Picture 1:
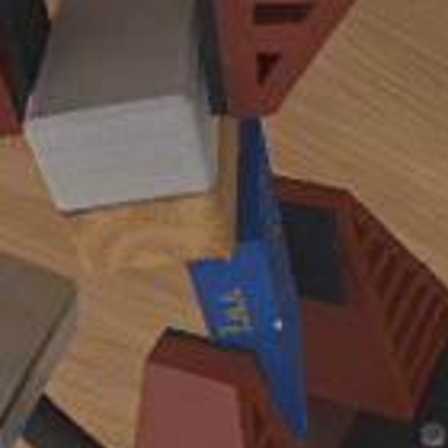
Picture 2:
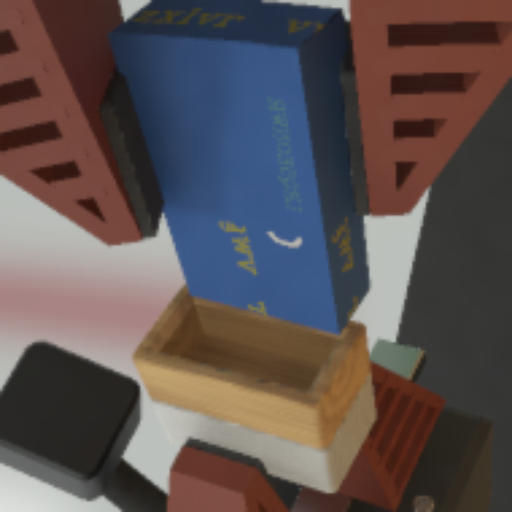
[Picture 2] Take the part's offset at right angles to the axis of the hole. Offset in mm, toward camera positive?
-2.1 mm

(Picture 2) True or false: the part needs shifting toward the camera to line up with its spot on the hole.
True

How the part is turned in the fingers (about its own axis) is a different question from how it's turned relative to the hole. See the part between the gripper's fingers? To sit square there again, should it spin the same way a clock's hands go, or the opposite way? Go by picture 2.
It should spin the opposite way to a clock's hands, by 26.1°.

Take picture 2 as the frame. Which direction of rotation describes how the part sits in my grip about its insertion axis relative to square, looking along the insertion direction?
Clockwise

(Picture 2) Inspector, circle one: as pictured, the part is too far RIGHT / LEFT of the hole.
Right

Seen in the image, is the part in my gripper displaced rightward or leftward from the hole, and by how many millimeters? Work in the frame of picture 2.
Rightward, 6.5 mm
